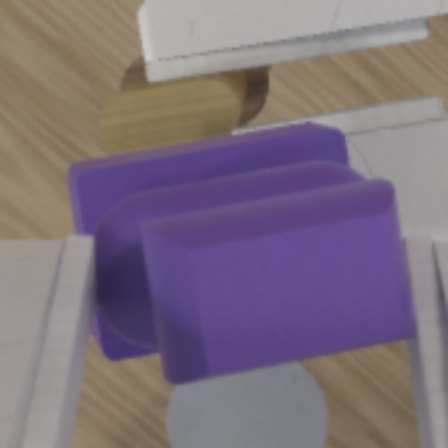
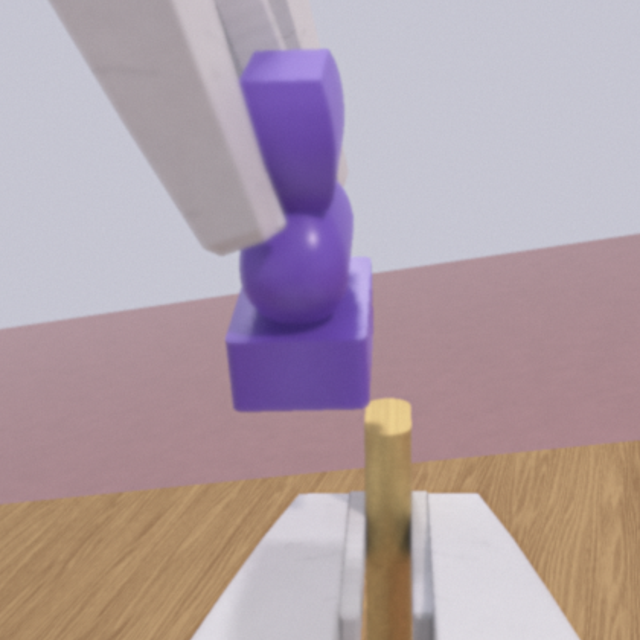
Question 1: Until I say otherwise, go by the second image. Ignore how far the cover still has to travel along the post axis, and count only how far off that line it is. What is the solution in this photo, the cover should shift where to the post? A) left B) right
B

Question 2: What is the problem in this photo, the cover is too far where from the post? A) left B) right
A

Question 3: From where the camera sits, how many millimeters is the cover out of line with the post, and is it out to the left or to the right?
10.5 mm, to the left

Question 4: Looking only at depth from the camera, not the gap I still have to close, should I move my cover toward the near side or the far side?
Toward the far side.

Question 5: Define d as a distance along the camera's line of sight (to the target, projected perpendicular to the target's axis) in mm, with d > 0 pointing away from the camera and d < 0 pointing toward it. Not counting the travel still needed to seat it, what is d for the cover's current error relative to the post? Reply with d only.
-1.7

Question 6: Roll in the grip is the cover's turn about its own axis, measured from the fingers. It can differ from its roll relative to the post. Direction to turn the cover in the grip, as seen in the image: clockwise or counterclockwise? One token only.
clockwise

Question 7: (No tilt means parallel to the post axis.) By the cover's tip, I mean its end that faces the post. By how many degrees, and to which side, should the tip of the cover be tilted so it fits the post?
2° to the left

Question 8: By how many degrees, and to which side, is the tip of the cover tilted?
2° to the right

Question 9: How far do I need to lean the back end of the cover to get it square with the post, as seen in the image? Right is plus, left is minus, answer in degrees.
2°

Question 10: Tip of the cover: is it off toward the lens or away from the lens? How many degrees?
Away from the lens, 11°
